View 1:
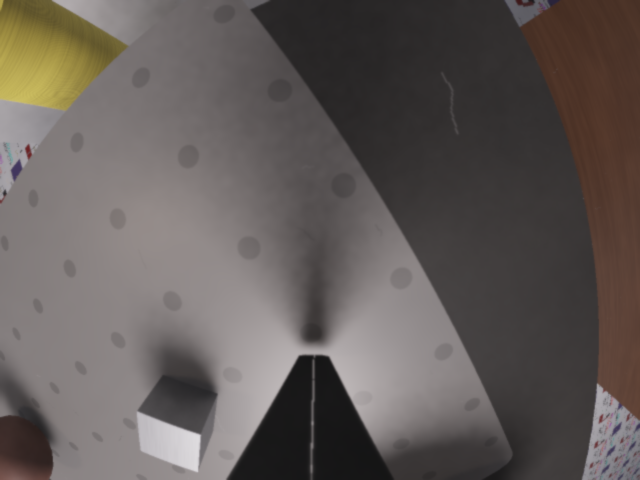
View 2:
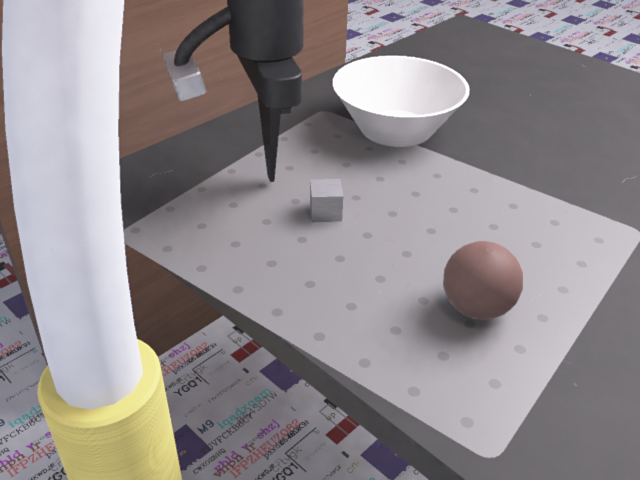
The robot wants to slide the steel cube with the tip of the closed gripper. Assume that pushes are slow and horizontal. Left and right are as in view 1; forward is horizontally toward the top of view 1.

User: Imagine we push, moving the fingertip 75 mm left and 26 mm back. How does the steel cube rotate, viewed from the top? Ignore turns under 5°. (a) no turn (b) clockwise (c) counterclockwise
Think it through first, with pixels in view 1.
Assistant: The push goes from [314, 357] to [170, 389].
In view 1, it goes mostly left.
The center of mass is at [178, 423]. Projected to the push's height, it's at [185, 410].
The push's line passes above the center of mass.
Pushing left, above the center of mass, turns it counterclockwise.
Answer: c
